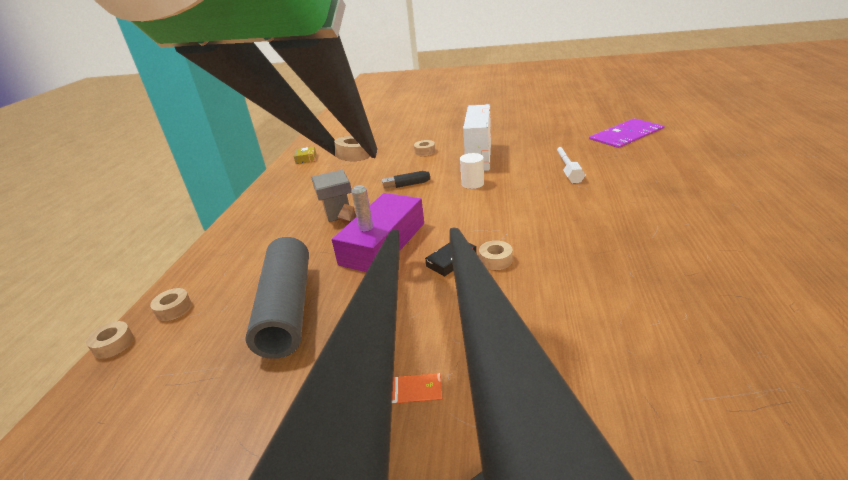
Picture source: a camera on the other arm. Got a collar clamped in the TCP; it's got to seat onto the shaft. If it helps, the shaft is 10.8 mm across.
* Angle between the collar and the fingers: 47 degrees
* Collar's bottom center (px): (352, 155)
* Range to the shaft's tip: 33.0 cm
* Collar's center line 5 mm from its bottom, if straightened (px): (351, 148)
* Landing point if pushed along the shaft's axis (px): (359, 187)
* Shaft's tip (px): (358, 187)
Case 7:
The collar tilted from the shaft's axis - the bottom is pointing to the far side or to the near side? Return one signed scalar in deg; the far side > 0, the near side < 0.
-2
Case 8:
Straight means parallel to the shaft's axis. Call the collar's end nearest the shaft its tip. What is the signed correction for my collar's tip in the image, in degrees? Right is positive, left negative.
9°
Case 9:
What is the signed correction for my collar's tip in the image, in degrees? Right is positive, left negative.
9°
